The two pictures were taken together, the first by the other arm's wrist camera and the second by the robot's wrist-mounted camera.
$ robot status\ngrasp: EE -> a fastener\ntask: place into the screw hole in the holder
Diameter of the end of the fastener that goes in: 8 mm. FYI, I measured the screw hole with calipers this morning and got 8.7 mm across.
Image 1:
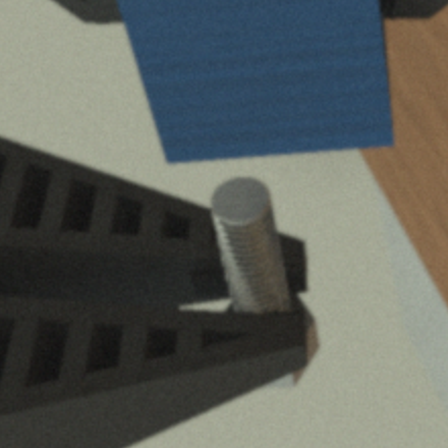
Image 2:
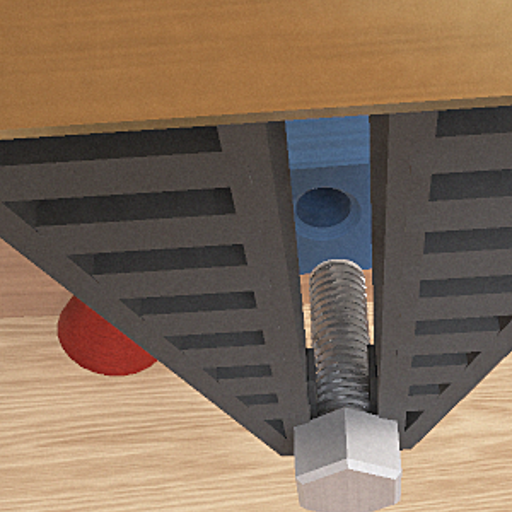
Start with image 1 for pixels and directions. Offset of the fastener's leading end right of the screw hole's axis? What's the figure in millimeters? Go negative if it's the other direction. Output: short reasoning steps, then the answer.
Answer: Leading end at (240, 198), screw hole at (266, 86)
Gap along the axis ≈ 17.8 mm
Pushed straight in, it lands at (214, 96)
Its miss has a component of 53.0 px left
Scale that way ≈ 8.6 px/mm
Offset = 53.0 / 8.6 = 6.2 mm
So: -6.2

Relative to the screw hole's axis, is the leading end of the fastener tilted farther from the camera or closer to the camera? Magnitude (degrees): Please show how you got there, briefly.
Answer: Leading end at (240, 198)
20 mm back along its center line: (259, 292)
If it were straight, that would be at (264, 295)
The difference has a component of 3.4 px farther from the camera
At about 5.95 px/mm, that's 3.4 / 5.95 = 0.6 mm
Its back end leans asin(0.6 / 20) = 2° that way, so its leading end points closer to the camera
So: Closer, 2°
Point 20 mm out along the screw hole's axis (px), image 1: (290, 200)
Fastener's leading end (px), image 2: (336, 277)
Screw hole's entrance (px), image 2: (324, 214)
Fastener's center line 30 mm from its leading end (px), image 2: (347, 461)
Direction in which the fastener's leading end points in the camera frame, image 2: [-0.04, -0.85, 0.53]
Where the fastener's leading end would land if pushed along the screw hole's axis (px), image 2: (328, 185)

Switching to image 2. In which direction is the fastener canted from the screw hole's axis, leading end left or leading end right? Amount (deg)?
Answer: Right, 1°
